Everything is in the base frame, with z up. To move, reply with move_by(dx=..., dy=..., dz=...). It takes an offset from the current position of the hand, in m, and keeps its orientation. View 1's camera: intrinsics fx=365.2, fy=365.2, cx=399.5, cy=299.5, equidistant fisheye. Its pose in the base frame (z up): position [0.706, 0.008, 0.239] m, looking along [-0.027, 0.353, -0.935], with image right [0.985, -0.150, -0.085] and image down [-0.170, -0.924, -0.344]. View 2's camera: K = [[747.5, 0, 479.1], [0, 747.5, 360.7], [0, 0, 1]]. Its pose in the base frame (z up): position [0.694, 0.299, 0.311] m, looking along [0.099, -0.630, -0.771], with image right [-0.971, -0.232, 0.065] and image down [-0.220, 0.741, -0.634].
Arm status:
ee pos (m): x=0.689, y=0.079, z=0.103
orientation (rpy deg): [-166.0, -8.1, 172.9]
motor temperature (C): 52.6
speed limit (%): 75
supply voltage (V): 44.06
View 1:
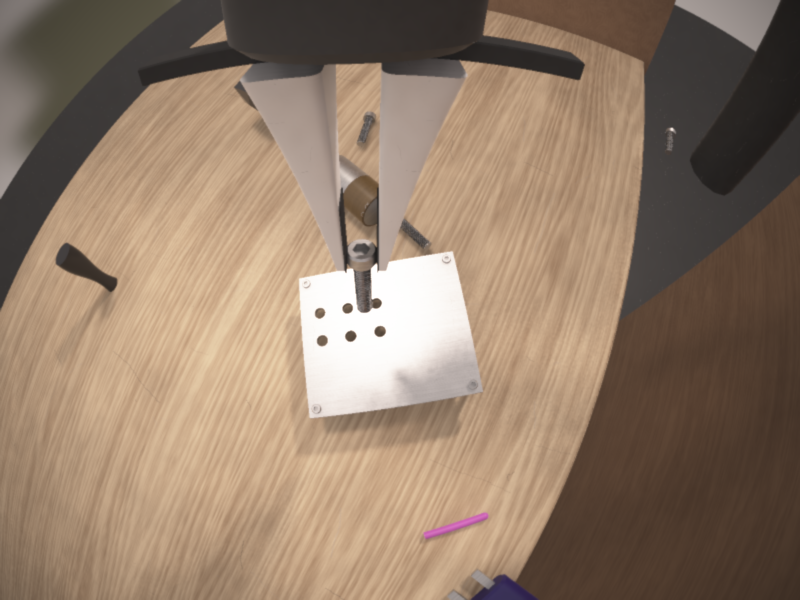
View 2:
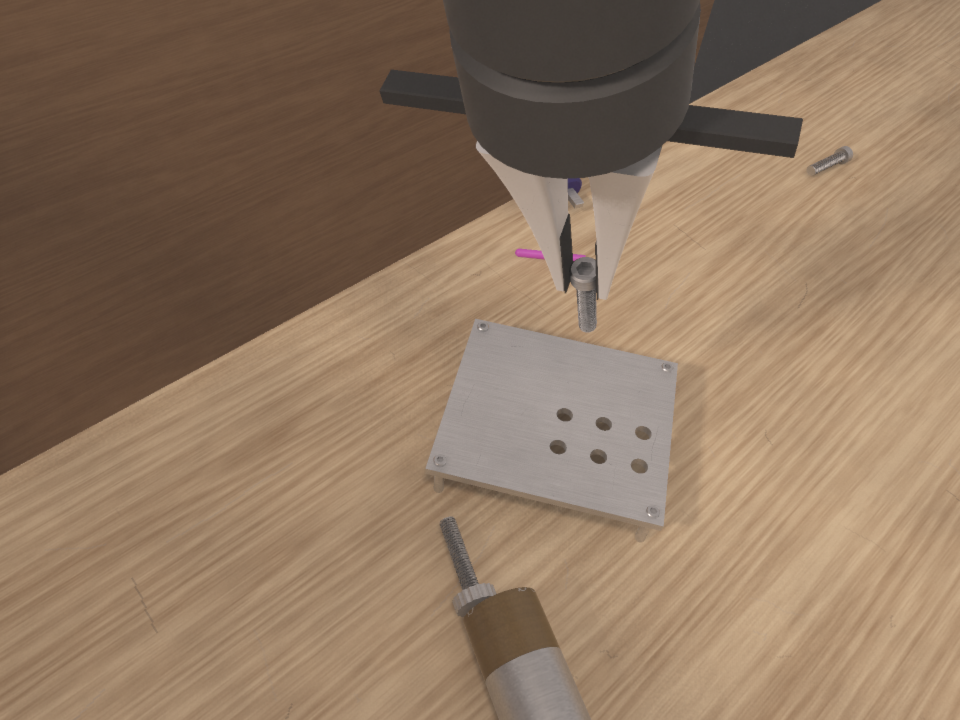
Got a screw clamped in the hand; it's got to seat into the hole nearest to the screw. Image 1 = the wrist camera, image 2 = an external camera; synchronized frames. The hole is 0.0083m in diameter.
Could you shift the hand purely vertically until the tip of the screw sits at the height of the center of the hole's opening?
move_by(dx=0.000, dy=0.000, dz=-0.061)
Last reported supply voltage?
44.06 V
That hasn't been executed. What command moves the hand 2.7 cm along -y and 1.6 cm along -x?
move_by(dx=-0.016, dy=-0.027, dz=0.000)
